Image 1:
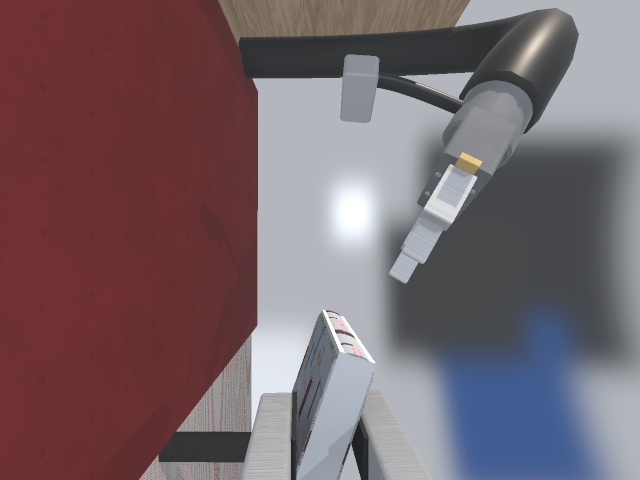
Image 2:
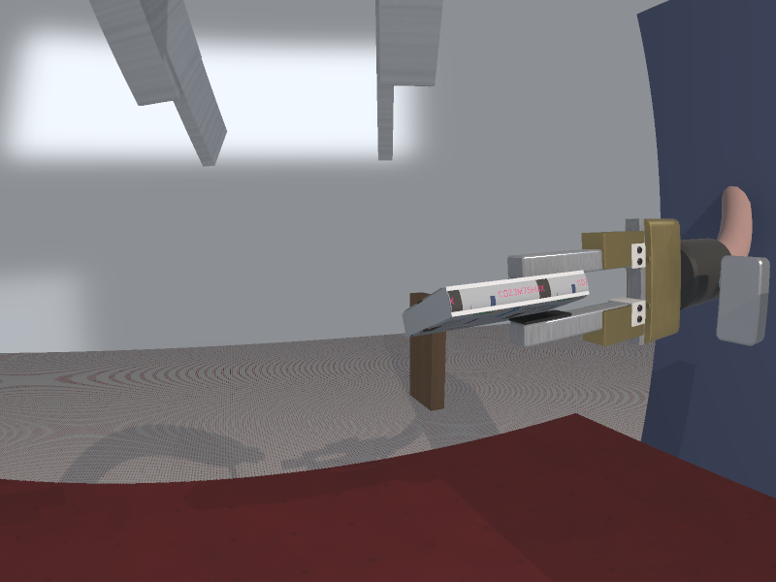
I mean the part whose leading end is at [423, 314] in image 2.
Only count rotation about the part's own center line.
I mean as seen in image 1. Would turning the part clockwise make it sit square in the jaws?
No
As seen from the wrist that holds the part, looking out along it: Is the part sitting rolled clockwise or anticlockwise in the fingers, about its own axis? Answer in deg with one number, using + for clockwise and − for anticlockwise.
+19
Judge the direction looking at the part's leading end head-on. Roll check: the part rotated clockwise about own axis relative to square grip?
No
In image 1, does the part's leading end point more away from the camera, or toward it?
Away
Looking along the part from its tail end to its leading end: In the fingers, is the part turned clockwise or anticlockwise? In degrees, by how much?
Clockwise, 19 degrees
